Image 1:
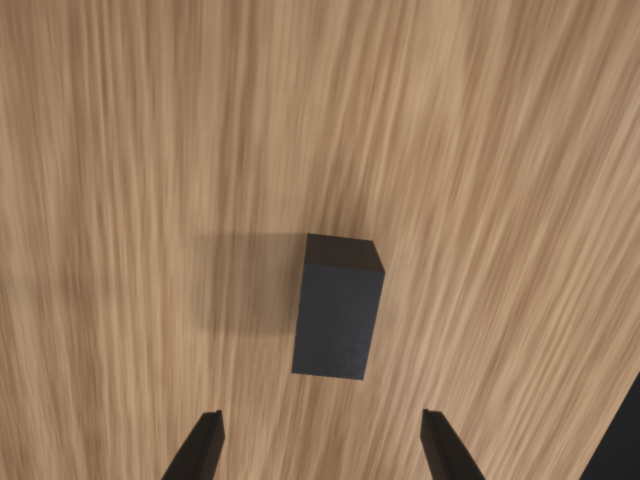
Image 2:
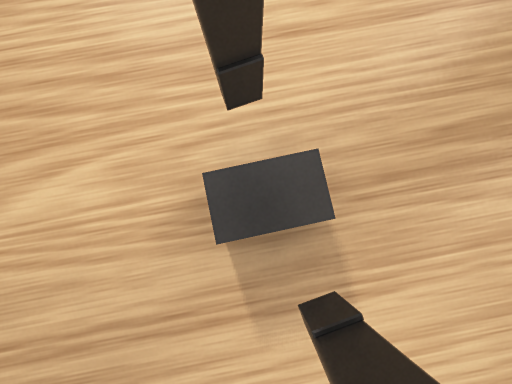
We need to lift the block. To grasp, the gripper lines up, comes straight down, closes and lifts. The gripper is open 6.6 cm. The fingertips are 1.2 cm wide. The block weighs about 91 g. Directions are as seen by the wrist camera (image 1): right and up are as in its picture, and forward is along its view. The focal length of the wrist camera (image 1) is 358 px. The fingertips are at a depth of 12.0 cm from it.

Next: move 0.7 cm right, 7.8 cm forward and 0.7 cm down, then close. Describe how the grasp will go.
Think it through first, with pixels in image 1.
Open fingertips: (274, 362) and (393, 362)
Their height above the table: 3.0 cm
Way in: clear.
The fingers overlap it by 1.3 cm from their tips.
Width at the pads: 3.8 cm
Once gripped, the pads press on it head-on.
Weight: about 91 g
Center of mass: (334, 303), 3.0 cm horizontally from the middle of where it's gripped
The pads can hold that.
Answer: It's held firmly, and lifts cleanly.
